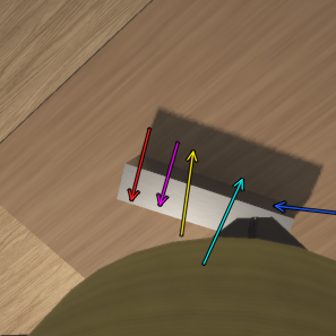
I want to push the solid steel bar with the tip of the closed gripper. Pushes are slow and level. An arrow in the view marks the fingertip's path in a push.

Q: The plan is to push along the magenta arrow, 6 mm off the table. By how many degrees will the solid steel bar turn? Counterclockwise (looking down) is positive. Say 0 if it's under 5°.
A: 31
